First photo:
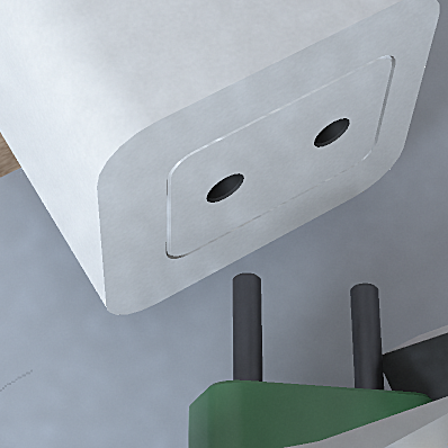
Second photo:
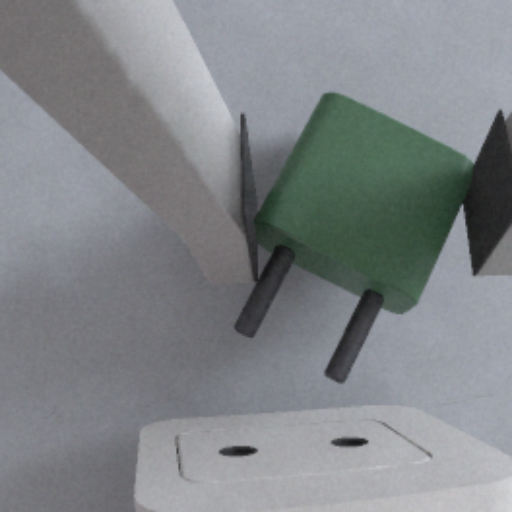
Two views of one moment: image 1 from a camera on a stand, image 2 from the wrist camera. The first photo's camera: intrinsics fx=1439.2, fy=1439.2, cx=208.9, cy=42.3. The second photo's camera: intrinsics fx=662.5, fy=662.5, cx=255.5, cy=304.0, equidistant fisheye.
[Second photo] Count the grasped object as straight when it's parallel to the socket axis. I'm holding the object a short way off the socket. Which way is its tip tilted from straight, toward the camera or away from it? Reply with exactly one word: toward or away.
toward

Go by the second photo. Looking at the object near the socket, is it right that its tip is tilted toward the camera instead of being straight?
Yes

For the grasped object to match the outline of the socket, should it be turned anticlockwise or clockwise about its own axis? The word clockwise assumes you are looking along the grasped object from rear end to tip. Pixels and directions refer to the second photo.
anticlockwise

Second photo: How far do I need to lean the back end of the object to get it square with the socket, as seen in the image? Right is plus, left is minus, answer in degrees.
-29°

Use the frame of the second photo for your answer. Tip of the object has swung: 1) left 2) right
1

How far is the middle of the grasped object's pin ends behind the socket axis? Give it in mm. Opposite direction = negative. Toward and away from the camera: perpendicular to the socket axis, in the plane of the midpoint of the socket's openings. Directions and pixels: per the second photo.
15.8

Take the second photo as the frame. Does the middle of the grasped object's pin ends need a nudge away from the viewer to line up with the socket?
no

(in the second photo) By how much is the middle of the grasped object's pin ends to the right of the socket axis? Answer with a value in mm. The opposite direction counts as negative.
-0.8
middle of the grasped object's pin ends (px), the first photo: [306, 281]
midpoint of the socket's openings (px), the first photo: [279, 160]
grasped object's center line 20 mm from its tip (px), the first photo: [310, 412]
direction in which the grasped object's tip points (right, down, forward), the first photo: [0.00, -0.88, 0.47]
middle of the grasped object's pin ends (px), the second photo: [288, 356]
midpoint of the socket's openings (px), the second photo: [294, 446]
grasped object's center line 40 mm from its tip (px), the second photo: [377, 177]
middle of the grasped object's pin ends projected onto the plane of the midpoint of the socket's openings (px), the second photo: [289, 424]
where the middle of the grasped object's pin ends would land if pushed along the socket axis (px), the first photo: [260, 216]

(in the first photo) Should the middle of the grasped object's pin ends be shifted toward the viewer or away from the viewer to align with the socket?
toward

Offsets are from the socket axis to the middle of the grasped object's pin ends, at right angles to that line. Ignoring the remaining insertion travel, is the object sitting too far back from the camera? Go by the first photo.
Yes.
